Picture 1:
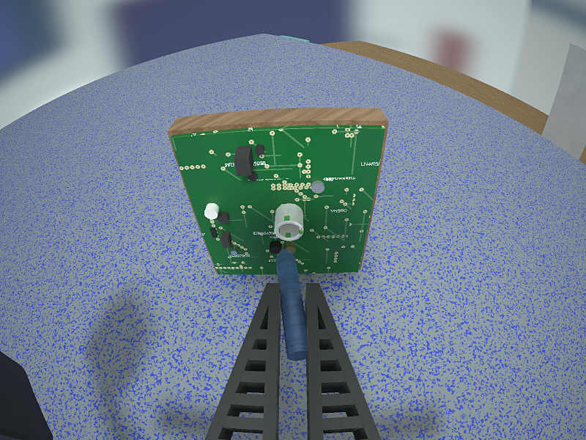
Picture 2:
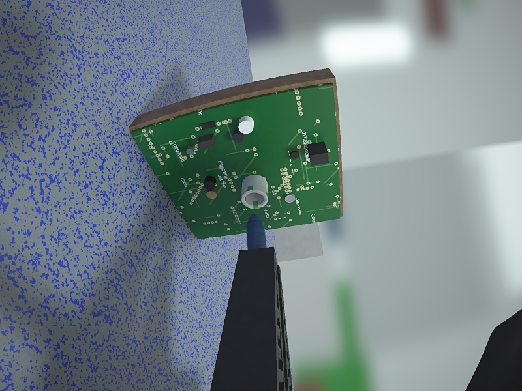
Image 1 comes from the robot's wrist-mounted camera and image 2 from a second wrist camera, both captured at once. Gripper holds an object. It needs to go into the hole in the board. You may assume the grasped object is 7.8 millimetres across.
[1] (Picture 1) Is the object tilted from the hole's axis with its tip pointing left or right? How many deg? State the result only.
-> Left, 7°
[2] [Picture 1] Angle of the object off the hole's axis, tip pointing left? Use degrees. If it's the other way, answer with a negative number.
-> 7
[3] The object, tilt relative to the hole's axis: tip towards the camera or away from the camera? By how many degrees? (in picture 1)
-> Away, 4°
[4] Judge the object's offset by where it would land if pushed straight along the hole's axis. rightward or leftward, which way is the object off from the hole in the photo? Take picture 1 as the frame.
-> leftward
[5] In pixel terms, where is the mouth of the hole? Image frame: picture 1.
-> (288, 231)
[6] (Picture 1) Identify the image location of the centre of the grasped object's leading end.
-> (284, 251)
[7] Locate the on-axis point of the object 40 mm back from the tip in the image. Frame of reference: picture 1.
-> (297, 342)
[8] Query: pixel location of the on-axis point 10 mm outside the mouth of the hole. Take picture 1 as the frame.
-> (288, 249)
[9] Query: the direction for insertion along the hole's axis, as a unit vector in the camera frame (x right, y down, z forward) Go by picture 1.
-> [0.00, -0.70, 0.71]
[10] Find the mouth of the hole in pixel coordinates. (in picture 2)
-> (254, 200)
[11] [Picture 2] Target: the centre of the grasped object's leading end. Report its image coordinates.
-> (254, 216)
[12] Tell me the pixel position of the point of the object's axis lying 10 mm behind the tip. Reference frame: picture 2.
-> (256, 236)
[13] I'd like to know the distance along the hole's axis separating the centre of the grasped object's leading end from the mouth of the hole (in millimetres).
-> 11.6 mm
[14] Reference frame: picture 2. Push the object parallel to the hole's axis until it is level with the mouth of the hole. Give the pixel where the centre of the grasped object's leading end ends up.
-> (254, 197)
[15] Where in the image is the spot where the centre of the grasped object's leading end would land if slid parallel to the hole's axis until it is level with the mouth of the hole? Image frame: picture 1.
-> (284, 230)
